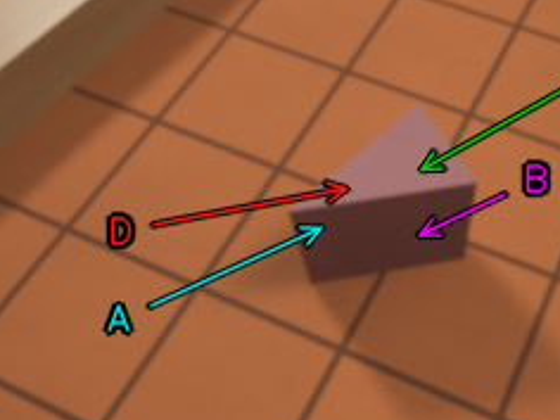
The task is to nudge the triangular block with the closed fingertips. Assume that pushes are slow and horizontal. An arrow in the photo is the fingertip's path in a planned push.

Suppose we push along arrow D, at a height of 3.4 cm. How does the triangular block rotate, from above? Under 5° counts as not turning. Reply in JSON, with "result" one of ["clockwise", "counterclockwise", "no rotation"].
{"result": "counterclockwise"}
